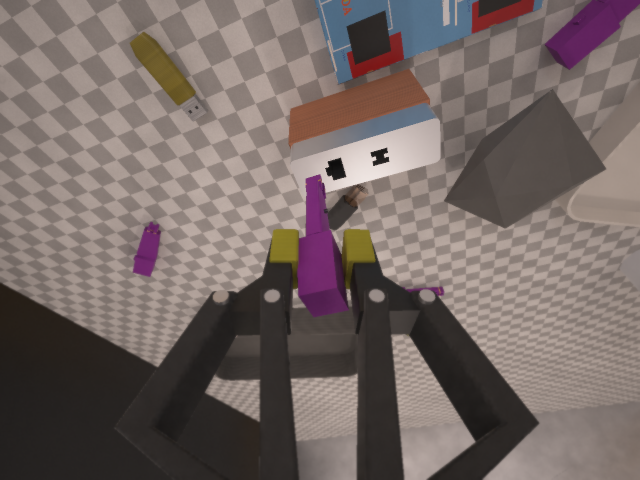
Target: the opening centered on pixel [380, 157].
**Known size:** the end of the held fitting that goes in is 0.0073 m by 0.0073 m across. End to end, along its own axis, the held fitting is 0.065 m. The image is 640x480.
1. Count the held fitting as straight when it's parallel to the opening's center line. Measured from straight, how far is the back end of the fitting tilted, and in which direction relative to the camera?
3°, away from the camera
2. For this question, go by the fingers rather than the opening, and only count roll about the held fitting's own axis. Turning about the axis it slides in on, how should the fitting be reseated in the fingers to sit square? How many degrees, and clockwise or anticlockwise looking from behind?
19 degrees clockwise
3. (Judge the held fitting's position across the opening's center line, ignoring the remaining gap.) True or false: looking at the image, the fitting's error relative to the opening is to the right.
False
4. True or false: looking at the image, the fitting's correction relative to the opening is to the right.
True
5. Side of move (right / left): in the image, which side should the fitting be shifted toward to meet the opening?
Right
